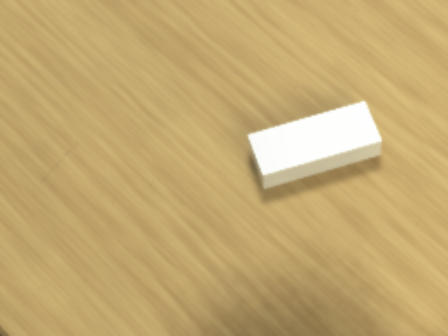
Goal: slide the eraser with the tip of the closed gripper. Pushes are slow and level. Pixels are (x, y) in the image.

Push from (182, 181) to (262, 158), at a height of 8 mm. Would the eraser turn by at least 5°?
No
